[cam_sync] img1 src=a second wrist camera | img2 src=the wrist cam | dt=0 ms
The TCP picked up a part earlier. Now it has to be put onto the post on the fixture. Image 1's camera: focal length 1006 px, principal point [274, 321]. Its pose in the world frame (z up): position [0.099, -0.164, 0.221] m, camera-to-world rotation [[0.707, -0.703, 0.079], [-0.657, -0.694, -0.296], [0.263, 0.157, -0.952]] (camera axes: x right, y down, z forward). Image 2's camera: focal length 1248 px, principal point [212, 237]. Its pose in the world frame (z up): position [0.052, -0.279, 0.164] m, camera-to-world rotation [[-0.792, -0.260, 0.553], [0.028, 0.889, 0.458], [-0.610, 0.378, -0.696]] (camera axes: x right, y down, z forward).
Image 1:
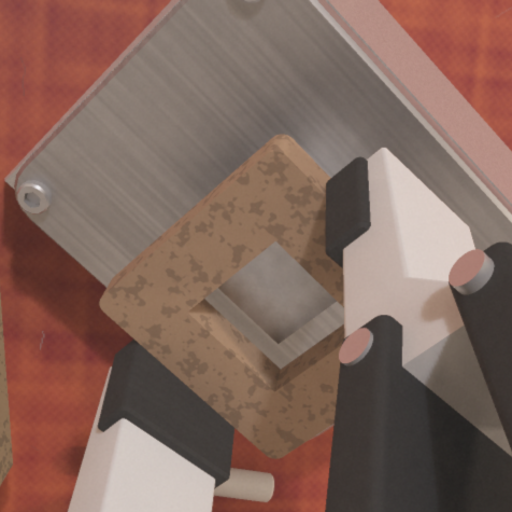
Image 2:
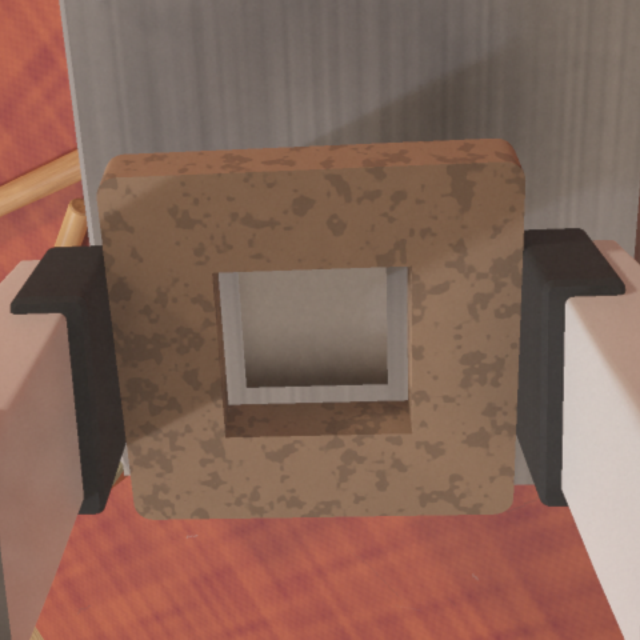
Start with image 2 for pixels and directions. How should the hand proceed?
It's lined up and straight, so slide it straight on.
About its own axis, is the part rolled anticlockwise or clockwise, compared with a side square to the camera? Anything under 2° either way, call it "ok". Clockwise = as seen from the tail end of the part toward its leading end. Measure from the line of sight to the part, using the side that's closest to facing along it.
ok
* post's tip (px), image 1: [278, 287]
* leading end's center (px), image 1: [281, 298]
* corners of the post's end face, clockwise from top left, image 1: [211, 281], [279, 226], [347, 293], [278, 344]
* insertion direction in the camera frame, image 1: [0.16, -0.54, 0.82]
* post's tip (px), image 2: [314, 324]
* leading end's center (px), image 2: [314, 324]
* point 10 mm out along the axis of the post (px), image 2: [314, 373]
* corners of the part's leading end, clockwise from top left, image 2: [103, 154], [516, 136], [504, 478], [142, 485]
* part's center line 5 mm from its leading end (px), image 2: [314, 348]
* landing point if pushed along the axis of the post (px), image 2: [314, 315]
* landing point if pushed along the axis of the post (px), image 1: [283, 292]
